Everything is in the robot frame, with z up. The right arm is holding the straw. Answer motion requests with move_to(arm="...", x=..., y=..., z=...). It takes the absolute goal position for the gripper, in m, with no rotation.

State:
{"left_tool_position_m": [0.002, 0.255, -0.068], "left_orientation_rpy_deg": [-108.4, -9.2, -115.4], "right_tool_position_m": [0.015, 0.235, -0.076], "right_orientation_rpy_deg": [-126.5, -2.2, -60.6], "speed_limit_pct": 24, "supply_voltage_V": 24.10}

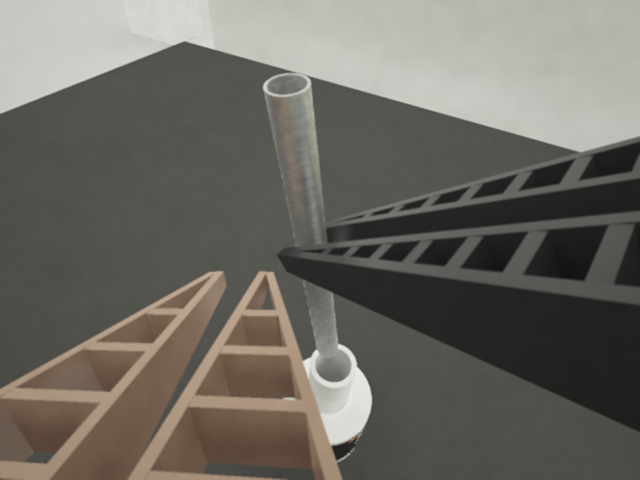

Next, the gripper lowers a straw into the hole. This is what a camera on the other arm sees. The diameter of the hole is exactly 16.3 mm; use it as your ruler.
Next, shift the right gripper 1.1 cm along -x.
move_to(arm="right", x=0.004, y=0.235, z=-0.076)
